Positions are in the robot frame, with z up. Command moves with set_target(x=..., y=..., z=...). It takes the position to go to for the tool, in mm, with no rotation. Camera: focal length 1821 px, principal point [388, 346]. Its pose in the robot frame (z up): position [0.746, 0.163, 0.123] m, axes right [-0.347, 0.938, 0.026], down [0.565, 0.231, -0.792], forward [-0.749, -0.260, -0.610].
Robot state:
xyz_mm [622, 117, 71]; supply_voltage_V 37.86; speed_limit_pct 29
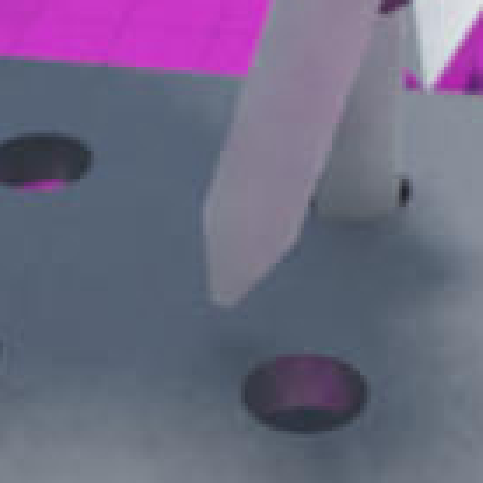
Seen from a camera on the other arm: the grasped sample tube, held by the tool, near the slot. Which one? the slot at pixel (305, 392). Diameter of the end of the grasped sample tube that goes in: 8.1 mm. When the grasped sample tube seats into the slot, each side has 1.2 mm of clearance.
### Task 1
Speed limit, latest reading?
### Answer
29%
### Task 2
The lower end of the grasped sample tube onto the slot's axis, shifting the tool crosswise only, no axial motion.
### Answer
set_target(x=627, y=127, z=71)
